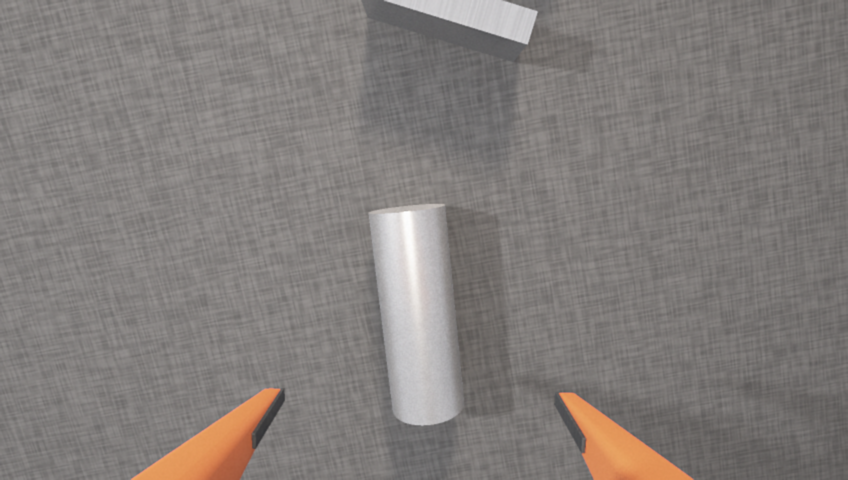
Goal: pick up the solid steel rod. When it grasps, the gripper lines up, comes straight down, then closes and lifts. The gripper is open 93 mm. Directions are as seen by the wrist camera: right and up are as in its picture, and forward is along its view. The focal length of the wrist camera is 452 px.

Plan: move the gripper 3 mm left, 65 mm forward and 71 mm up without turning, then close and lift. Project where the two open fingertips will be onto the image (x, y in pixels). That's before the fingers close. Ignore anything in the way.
[319, 203] and [509, 206]

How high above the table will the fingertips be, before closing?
19 mm

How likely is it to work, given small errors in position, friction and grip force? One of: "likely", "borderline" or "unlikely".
unlikely

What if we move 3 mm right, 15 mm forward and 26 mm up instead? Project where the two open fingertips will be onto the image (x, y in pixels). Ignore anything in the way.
[303, 312] and [549, 315]

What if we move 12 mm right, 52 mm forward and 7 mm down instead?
[344, 370] and [546, 373]

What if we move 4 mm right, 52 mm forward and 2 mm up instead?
[329, 350] and [531, 353]

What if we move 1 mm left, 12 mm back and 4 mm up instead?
[270, 393] and [561, 398]

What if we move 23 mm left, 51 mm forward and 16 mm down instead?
[269, 391] and [473, 394]

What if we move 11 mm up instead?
[284, 362] and [554, 366]
